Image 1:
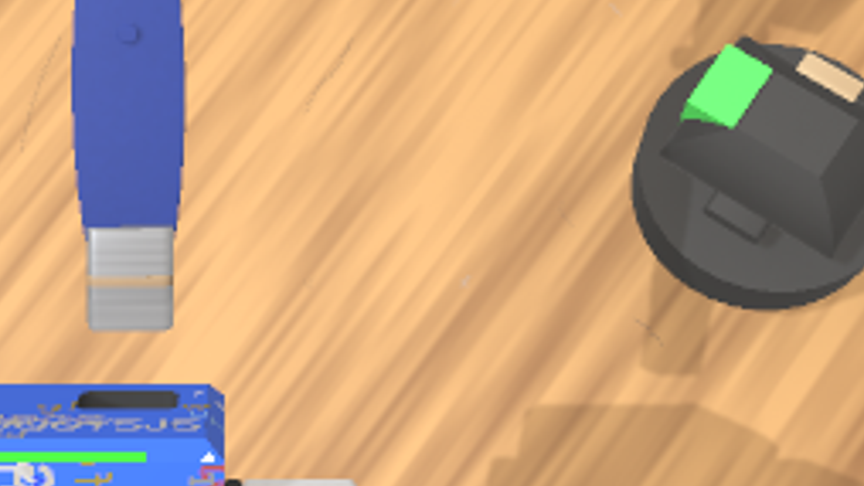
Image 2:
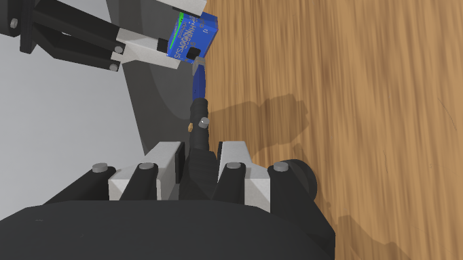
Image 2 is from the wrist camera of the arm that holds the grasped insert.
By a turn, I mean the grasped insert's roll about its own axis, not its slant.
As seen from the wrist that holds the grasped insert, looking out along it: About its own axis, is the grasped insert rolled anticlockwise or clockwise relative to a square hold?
clockwise
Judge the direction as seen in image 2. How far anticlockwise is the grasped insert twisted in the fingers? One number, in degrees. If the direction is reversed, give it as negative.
-24
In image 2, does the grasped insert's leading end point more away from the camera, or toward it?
away
